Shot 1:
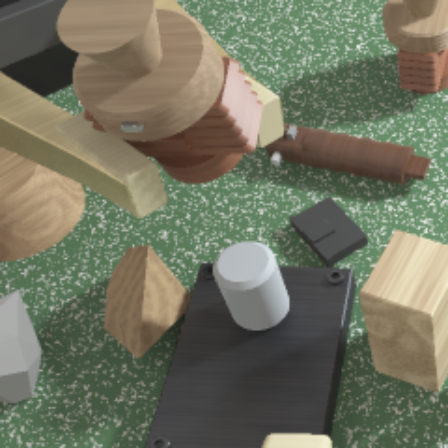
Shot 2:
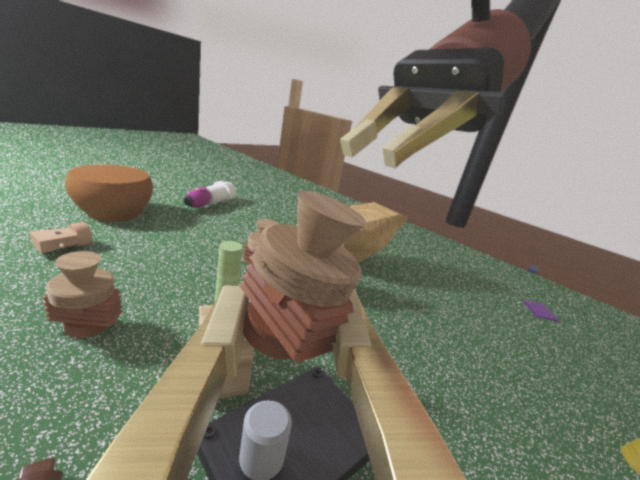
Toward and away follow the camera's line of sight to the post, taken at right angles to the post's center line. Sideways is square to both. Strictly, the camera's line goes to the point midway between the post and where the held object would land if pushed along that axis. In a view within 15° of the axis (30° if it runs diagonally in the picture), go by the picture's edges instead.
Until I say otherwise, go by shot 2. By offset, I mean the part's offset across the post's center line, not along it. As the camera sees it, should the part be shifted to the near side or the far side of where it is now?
the far side
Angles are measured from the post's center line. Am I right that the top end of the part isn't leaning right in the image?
No
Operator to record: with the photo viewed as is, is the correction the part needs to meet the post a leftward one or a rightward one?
Rightward
